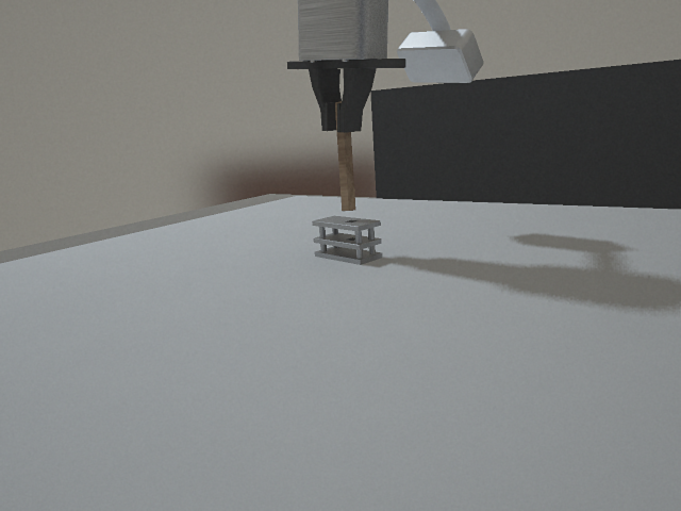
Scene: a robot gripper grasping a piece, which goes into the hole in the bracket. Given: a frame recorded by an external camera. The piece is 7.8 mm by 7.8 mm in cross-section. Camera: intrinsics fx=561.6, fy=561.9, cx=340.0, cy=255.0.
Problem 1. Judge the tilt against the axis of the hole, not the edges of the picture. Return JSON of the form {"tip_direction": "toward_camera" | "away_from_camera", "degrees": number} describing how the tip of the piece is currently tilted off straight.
{"tip_direction": "toward_camera", "degrees": 7}
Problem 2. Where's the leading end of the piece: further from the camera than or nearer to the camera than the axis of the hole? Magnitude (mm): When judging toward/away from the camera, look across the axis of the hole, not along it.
Unclear from this view: somewhere between 9.0 mm nearer and 10.0 mm further. A closer look or another angle would help.
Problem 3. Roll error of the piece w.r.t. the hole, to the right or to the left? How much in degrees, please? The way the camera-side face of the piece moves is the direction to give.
Hard to tell from this view: somewhere between 28° left and 21° right. A closer look or another angle would help.
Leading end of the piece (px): [348, 210]
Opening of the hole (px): [351, 221]
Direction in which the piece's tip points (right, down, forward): [0.06, 0.99, 0.11]
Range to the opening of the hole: 44.2 cm
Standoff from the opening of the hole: 8.1 mm
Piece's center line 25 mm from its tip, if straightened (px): [346, 178]
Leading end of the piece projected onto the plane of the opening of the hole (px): [349, 220]
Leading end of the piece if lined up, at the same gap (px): [350, 211]
